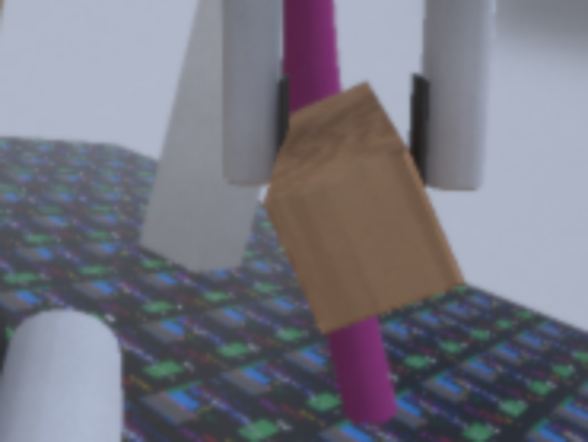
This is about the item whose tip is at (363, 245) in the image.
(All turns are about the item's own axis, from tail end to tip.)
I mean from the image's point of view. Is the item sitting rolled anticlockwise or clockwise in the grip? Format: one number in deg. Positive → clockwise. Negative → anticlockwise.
-24
